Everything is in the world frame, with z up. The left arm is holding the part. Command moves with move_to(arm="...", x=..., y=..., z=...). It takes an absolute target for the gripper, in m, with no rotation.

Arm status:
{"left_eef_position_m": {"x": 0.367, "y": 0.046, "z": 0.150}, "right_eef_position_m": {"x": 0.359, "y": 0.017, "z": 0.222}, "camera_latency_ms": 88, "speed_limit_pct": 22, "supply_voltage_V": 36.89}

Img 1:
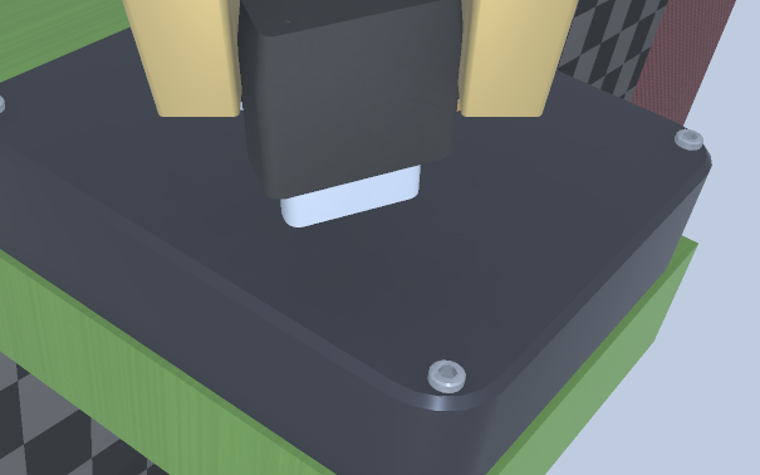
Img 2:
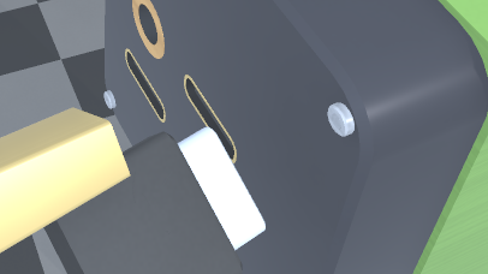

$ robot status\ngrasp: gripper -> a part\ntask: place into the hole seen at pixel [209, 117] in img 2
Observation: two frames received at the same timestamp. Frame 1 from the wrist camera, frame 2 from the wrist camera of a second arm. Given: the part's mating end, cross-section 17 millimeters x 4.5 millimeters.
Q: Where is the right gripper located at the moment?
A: {"x": 0.359, "y": 0.017, "z": 0.222}
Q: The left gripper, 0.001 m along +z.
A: move_to(arm="left", x=0.367, y=0.046, z=0.151)
